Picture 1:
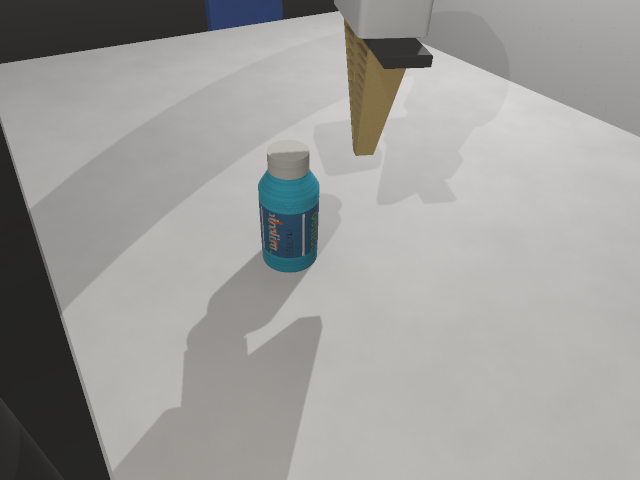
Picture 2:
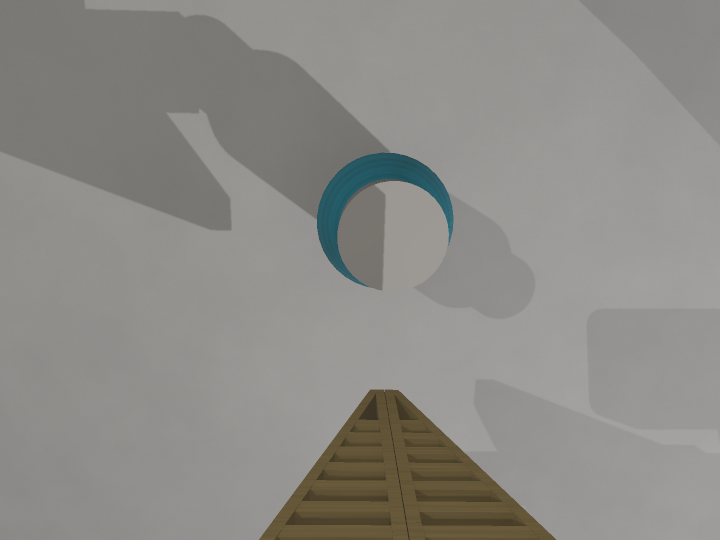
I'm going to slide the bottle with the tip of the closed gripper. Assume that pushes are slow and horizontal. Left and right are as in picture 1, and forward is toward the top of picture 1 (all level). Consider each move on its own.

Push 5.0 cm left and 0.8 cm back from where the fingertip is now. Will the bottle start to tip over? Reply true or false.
true

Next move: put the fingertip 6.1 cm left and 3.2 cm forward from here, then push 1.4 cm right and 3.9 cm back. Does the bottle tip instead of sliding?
Yes

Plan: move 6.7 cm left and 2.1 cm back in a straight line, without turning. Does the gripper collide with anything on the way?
Yes

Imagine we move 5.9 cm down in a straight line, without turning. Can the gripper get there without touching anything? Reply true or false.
true
